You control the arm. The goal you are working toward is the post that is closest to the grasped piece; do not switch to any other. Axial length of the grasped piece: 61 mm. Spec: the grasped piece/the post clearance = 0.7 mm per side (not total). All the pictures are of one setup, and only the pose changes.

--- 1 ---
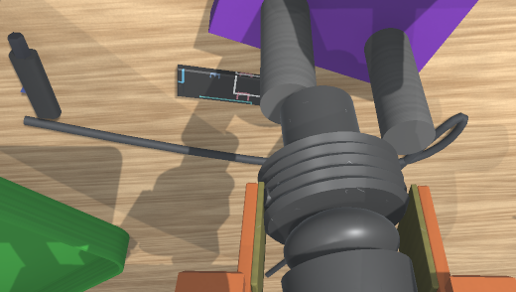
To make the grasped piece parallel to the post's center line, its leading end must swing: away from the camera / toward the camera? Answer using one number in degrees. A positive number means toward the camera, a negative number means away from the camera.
-5.2

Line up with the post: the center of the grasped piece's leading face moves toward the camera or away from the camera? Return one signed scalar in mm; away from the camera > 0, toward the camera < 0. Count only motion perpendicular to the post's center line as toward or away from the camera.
-1.1

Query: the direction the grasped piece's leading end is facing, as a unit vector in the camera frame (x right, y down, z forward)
[-0.12, -0.85, 0.51]

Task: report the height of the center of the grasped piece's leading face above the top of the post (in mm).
1.8 mm

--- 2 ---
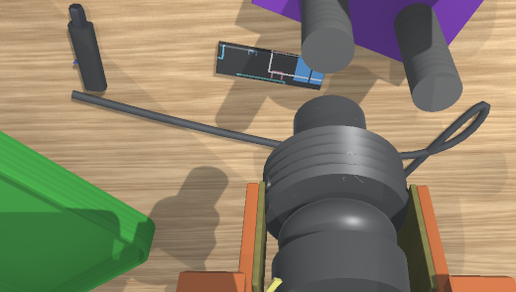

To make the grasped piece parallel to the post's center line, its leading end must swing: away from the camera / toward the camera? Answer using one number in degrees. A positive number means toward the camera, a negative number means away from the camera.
0.0

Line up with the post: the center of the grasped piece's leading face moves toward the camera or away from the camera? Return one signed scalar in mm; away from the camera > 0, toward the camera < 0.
-10.1

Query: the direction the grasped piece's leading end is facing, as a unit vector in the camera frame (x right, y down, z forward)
[0.01, -0.75, 0.66]

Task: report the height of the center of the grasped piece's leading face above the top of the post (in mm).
23.0 mm

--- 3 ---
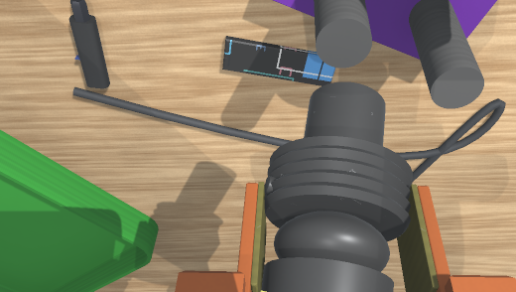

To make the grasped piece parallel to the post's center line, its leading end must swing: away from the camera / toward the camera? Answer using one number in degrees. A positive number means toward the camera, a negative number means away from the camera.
-14.4

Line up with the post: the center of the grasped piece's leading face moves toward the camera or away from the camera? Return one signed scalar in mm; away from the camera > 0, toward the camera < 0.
-7.3

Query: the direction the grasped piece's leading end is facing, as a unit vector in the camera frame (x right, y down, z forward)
[0.14, -0.89, 0.43]

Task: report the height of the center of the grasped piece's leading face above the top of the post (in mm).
19.8 mm

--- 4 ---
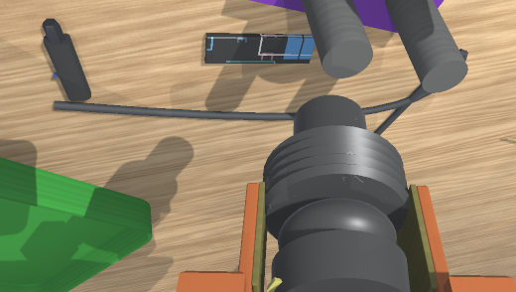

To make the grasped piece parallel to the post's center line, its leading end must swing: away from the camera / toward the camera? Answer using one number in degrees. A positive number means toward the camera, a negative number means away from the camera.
14.4

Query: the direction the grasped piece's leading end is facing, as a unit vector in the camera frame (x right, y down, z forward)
[0.01, -0.75, 0.66]

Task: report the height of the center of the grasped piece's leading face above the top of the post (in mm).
22.9 mm

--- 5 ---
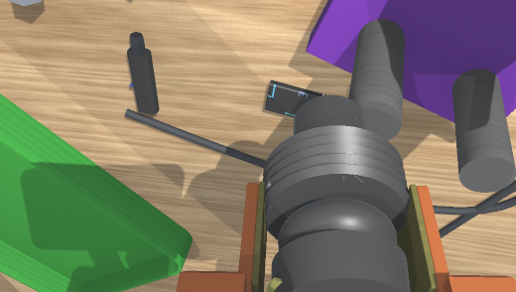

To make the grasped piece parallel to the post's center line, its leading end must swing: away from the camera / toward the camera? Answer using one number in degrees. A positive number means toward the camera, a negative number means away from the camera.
0.3

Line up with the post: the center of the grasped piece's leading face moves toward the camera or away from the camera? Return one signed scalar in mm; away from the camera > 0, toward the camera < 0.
0.4

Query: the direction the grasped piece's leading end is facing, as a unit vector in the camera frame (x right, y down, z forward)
[0.01, -0.75, 0.66]

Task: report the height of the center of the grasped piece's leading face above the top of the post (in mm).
3.0 mm

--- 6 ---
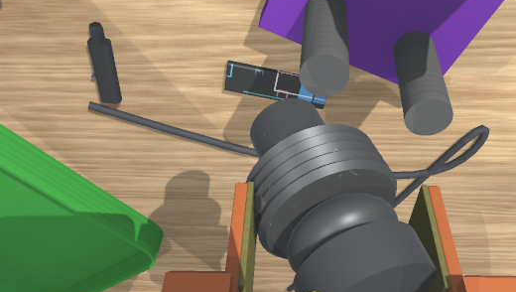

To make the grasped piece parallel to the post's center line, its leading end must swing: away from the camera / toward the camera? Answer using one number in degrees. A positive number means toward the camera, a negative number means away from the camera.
-0.6

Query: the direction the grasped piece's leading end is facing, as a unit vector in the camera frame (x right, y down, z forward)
[-0.34, -0.70, 0.62]

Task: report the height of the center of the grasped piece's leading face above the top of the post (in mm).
27.4 mm

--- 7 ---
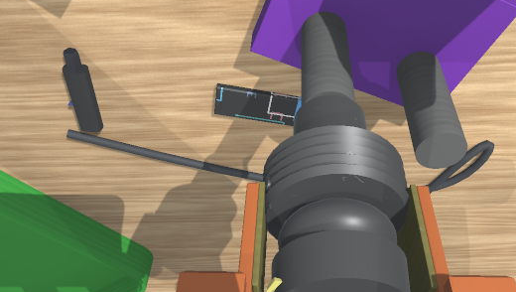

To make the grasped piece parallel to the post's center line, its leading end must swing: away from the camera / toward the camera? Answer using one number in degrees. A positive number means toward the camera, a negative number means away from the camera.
0.0

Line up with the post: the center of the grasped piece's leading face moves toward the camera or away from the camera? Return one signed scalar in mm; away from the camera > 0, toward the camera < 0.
0.0

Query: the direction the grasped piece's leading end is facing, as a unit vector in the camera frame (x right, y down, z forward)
[0.01, -0.75, 0.66]

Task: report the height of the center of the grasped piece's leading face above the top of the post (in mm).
4.4 mm
